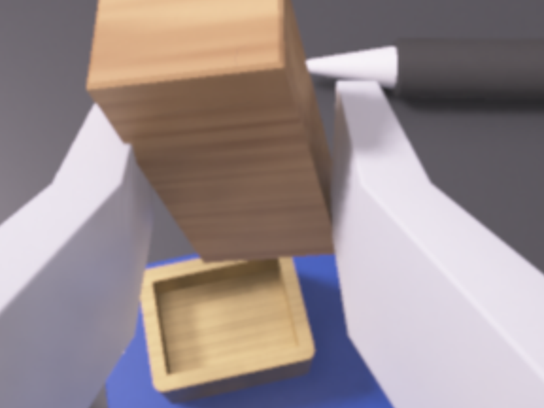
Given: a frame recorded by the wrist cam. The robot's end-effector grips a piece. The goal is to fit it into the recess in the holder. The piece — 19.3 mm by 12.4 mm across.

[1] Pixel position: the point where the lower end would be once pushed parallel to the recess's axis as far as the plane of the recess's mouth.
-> [272, 282]
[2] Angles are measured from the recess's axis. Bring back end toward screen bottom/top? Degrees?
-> Toward screen bottom, 6°
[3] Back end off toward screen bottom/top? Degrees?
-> Toward screen top, 6°
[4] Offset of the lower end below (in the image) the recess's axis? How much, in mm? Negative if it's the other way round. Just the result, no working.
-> -5.6
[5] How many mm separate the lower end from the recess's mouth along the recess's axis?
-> Hard to tell when looking along the axis: about 27 to 43 mm. A look from the side would settle it.
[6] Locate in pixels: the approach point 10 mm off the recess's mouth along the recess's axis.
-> [220, 300]
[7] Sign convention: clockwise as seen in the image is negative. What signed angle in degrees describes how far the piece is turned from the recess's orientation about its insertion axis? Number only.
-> -12
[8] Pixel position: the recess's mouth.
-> [223, 313]
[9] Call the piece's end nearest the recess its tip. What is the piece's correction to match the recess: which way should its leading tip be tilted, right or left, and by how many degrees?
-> Left, 10 degrees
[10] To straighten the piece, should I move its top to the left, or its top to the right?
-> Top to the right
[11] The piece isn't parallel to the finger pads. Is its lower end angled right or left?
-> right
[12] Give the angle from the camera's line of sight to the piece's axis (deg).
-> 27 degrees
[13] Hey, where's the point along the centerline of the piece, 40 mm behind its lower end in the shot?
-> [200, 59]
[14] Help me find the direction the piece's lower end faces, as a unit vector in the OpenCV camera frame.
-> [0.21, 0.54, 0.82]
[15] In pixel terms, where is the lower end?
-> [271, 219]
